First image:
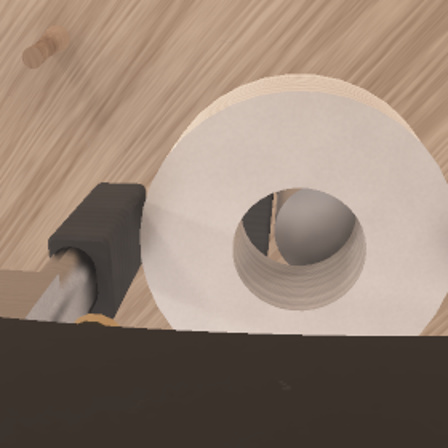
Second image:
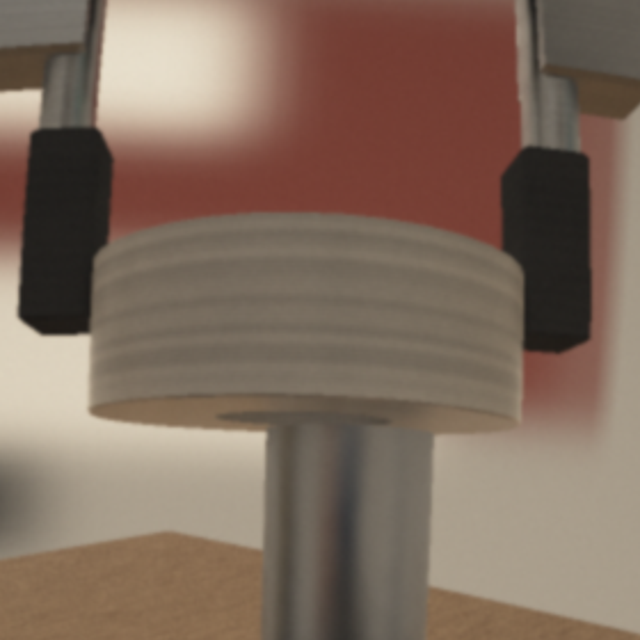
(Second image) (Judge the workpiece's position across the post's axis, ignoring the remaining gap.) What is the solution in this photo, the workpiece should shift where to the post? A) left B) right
B
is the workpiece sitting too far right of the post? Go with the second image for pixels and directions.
no
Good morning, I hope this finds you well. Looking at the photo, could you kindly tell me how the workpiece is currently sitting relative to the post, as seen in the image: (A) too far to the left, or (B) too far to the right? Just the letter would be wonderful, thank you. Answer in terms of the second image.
A
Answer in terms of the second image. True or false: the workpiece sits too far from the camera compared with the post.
True
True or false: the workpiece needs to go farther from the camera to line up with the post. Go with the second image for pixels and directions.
False
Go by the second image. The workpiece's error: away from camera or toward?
Away from the camera.
